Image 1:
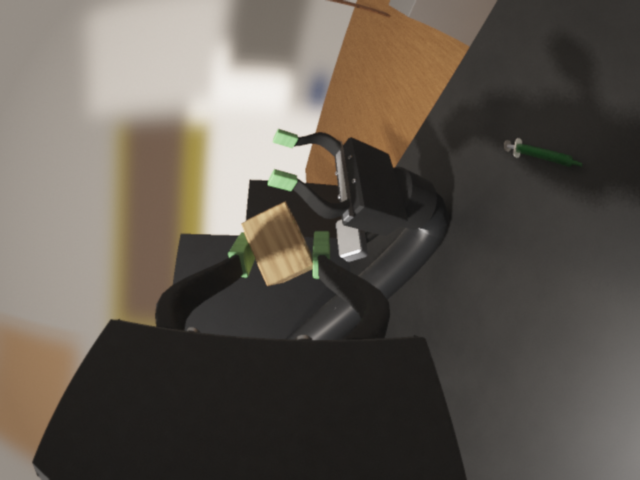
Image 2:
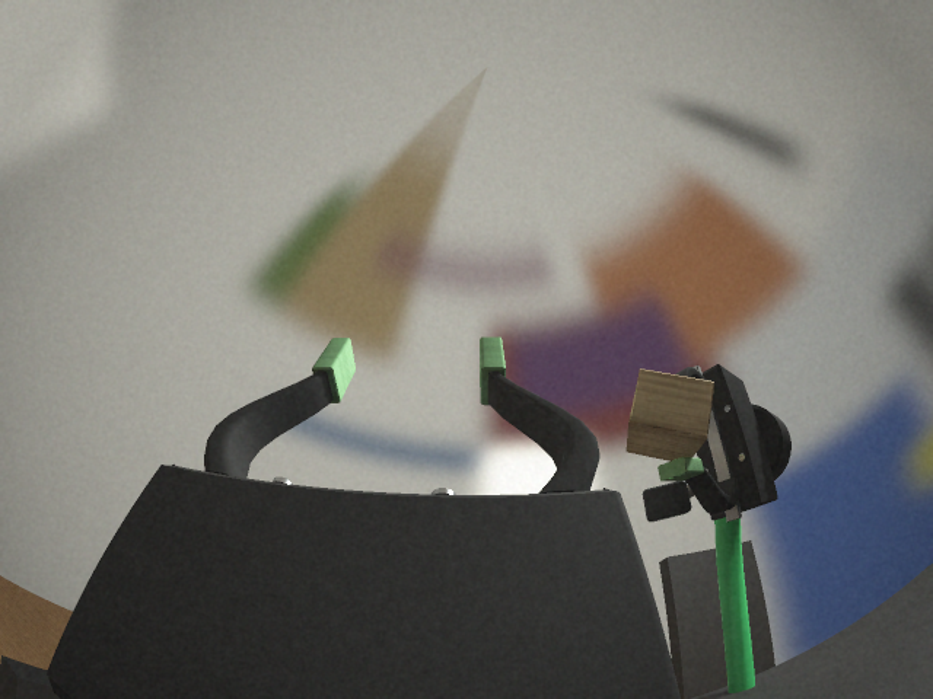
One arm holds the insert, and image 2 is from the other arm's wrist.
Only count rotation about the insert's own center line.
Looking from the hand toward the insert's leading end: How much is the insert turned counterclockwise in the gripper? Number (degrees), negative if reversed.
+25

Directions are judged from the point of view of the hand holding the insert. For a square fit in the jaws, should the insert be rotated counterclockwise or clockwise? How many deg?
clockwise, 25°
